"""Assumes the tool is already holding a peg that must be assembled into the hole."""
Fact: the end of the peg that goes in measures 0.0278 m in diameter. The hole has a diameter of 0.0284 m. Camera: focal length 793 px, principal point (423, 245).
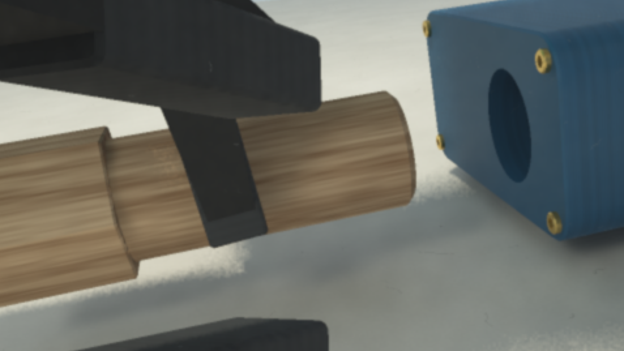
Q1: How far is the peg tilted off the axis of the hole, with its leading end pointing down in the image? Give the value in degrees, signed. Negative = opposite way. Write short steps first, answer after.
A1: Leading end at (401, 147)
50 mm back along its center line: (190, 187)
If it were straight, that would be at (190, 187)
The difference has a component of 0.0 px down in the image
At about 4.44 px/mm, that's 0.0 / 4.44 = 0.0 mm
Its rear end leans asin(0.0 / 50) = 0° that way
Final answer: 0

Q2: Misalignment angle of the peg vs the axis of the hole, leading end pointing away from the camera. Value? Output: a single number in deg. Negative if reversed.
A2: 0

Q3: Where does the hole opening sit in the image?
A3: (508, 126)

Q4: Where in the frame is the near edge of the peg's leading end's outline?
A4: (412, 145)

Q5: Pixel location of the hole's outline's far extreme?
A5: (490, 129)

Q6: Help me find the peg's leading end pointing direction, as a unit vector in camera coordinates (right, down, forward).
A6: [0.96, -0.21, 0.21]

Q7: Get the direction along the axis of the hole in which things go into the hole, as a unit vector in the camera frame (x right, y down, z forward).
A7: [0.96, -0.21, 0.21]

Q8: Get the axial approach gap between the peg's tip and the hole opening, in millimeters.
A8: 27.5 mm

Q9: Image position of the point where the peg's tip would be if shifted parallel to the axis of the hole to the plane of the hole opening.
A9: (508, 127)
